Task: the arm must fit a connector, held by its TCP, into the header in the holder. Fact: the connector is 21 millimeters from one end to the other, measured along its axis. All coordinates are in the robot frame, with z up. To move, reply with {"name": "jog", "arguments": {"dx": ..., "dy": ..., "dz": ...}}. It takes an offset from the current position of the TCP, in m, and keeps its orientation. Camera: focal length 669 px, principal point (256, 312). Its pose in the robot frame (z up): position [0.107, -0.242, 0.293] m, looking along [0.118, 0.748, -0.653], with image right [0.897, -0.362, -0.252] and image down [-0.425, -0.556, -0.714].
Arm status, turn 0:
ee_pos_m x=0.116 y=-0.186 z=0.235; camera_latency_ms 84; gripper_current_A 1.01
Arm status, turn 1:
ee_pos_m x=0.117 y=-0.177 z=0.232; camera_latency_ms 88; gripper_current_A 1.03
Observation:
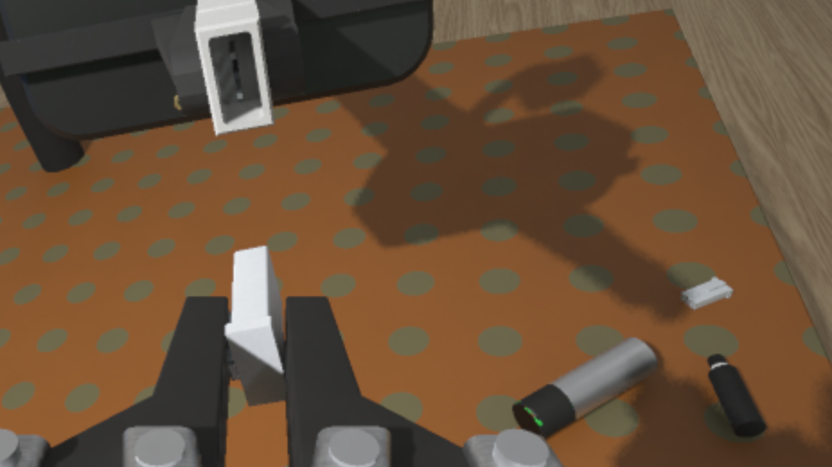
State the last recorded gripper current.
1.03 A
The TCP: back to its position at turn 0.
{"name": "jog", "arguments": {"dx": -0.001, "dy": -0.009, "dz": 0.003}}
